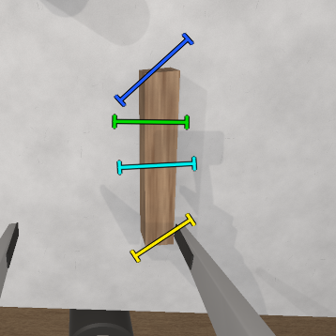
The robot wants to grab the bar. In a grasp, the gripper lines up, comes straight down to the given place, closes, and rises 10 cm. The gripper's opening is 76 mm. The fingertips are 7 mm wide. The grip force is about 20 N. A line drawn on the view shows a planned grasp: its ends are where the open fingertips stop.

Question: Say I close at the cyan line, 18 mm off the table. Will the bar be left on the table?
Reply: No.
